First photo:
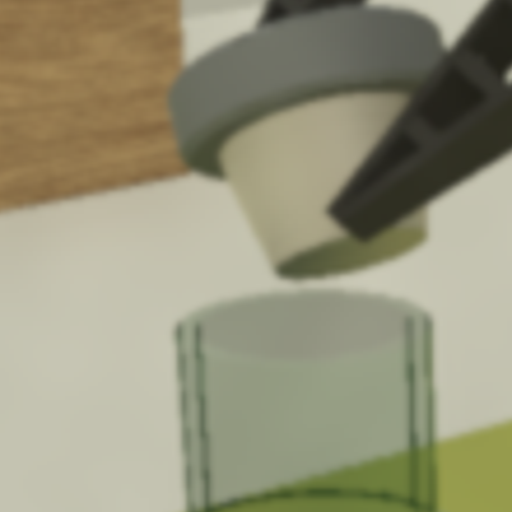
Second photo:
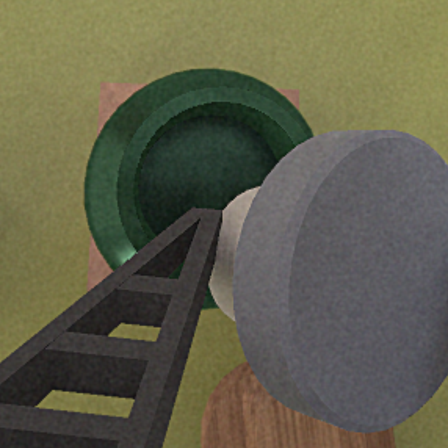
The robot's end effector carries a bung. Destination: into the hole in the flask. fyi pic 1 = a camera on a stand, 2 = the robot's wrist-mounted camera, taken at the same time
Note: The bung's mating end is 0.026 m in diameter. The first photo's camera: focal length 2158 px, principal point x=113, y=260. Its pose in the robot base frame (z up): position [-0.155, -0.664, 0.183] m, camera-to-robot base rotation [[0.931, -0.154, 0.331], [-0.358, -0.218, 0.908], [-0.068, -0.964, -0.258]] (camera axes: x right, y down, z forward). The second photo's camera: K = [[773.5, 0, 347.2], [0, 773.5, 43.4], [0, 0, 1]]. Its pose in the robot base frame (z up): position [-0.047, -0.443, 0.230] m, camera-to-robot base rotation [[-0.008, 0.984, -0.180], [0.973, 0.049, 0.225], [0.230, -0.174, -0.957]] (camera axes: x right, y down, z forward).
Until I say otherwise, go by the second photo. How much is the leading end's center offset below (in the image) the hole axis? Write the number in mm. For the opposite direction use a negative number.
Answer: +10.0
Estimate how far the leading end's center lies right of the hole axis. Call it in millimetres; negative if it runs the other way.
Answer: +5.9
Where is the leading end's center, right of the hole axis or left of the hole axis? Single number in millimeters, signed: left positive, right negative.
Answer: -5.9
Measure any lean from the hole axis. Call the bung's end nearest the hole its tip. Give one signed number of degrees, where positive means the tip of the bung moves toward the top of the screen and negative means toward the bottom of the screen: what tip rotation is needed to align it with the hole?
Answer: -2
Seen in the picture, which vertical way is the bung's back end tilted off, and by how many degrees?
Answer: Down, 2°
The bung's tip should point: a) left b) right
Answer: b
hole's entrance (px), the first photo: x=302, y=324
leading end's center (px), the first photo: x=351, y=254
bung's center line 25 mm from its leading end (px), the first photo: x=304, y=72
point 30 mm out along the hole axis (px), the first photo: x=291, y=84
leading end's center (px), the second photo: x=262, y=254
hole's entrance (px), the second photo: x=221, y=186
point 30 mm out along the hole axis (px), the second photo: x=239, y=186
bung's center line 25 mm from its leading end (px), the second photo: x=385, y=274
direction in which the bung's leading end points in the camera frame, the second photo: [-0.70, 0.09, 0.71]
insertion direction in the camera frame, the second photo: [-0.23, 0.17, 0.96]
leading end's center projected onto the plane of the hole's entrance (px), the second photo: x=257, y=251
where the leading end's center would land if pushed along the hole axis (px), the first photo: x=353, y=300
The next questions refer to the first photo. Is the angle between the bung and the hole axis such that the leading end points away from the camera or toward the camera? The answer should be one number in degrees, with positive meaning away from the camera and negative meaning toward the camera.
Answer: -29
